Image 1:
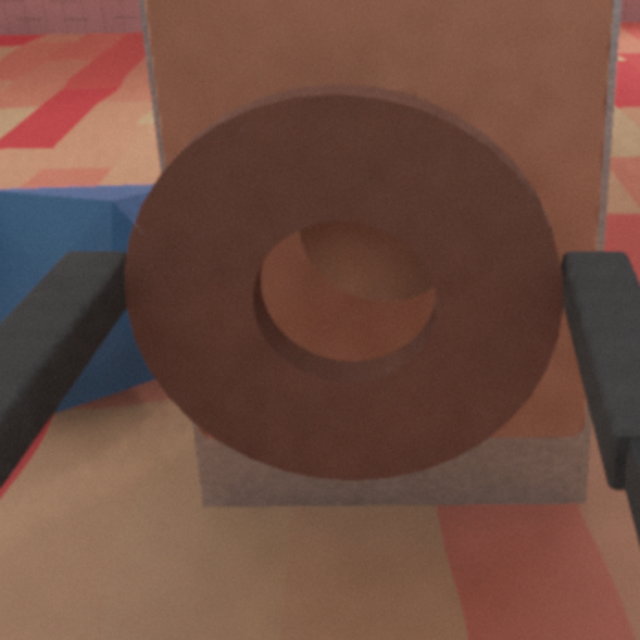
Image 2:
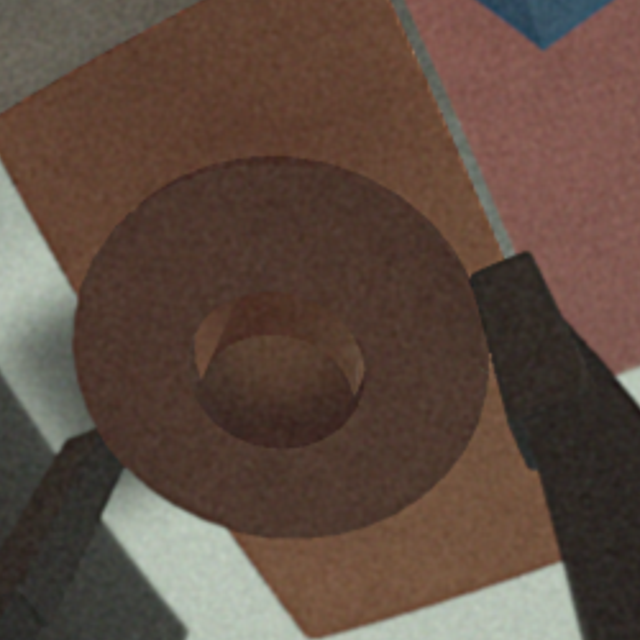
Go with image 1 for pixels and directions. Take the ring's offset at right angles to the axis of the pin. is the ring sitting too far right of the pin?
no
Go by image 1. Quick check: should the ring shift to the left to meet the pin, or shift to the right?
It should shift to the right.
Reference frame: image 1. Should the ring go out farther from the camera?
No
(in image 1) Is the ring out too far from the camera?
Yes
